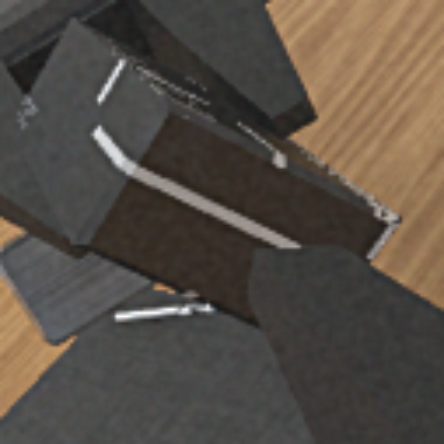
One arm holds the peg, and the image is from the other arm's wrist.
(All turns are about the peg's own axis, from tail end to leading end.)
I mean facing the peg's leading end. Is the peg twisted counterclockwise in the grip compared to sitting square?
yes
